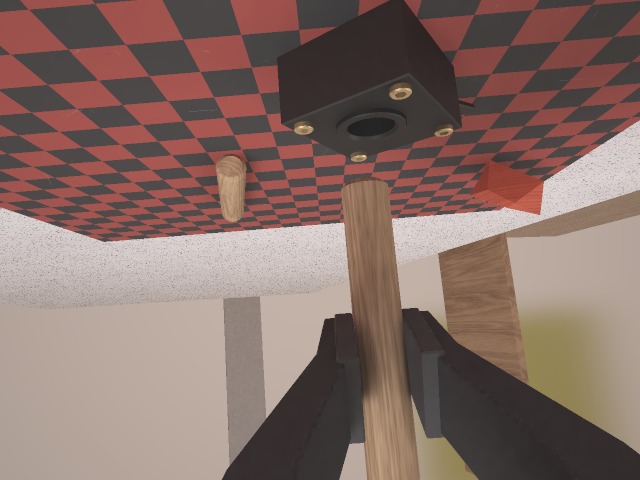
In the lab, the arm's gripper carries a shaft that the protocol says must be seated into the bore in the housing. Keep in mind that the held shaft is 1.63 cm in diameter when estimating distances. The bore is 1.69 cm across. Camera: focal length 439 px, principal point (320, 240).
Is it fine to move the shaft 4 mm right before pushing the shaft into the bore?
Yes. It's already straight, so go ahead.
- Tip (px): (363, 182)
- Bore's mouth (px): (371, 129)
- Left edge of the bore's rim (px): (347, 132)
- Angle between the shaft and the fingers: 70°
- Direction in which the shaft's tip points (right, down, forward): [-0.08, -0.98, 0.18]
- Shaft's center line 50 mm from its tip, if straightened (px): (378, 328)
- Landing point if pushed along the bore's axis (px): (358, 130)
